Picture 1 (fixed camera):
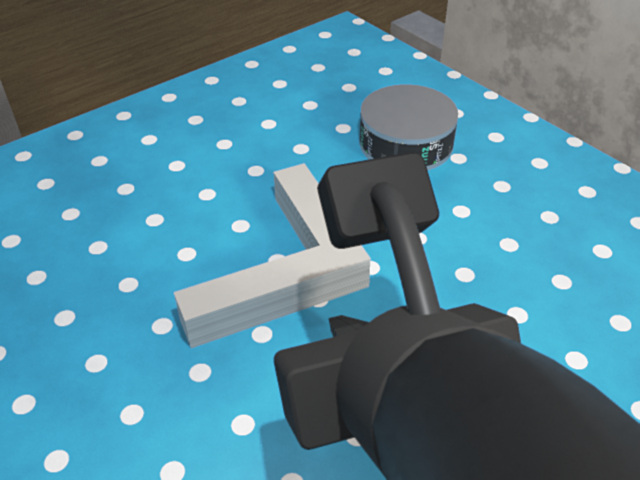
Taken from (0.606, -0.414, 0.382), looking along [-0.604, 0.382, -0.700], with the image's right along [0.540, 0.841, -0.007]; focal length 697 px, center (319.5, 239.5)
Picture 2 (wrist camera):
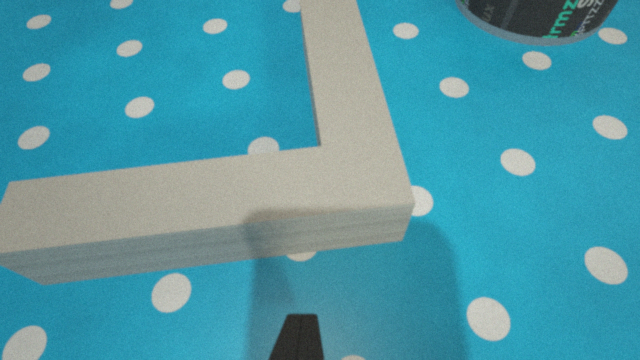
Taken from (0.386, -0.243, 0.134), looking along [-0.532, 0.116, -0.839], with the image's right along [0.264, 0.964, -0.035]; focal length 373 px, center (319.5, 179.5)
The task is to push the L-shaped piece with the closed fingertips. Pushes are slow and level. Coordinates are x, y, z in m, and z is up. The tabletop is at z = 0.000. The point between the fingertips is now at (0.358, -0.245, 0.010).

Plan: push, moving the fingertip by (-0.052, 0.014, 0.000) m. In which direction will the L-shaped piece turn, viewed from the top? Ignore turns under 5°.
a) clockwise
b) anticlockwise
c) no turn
b

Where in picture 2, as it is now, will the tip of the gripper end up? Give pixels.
(305, 181)
